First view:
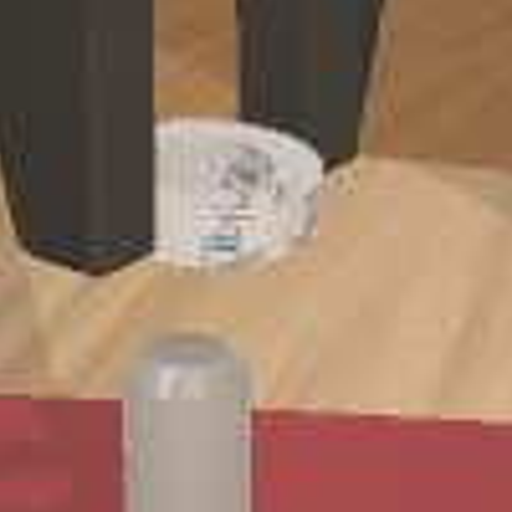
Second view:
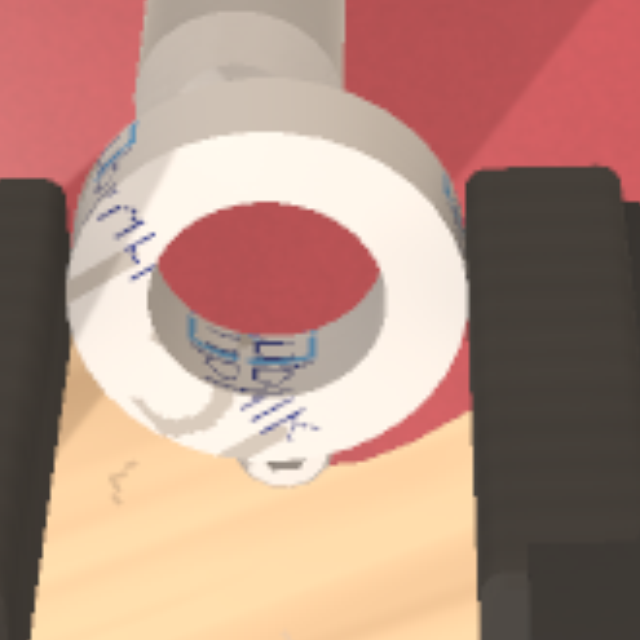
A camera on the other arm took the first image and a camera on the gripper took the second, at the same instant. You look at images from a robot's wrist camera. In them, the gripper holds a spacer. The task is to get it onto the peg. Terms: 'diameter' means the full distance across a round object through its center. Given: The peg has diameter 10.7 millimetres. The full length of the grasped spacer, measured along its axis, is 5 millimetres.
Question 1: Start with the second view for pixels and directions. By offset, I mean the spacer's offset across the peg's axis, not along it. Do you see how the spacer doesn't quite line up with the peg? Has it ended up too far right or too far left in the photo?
It's ended up too far right.
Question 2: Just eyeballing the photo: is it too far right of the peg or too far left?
It's too far right.
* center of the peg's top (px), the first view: (186,349)
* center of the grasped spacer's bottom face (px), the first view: (204,220)
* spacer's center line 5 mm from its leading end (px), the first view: (206,164)
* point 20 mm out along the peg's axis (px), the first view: (183,123)
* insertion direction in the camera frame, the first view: [0.02, 0.93, 0.36]
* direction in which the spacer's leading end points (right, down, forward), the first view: [-0.02, 0.92, 0.39]
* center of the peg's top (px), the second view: (237,122)
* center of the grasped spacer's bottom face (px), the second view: (269,241)
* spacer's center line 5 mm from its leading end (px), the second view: (267,300)
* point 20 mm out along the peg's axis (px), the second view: (222,333)
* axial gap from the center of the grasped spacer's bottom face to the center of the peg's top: 11.1 mm
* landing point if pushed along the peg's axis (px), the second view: (275,129)
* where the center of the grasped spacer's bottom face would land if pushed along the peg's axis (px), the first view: (205,343)
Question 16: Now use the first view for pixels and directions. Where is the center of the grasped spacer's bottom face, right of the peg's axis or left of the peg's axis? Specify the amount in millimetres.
right, 1.6 mm
